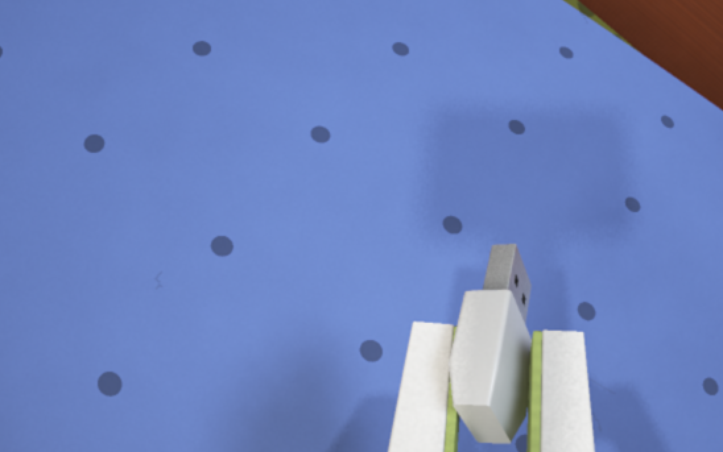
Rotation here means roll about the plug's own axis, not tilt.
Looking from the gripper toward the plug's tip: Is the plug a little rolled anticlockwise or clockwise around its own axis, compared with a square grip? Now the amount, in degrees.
anticlockwise, 17°
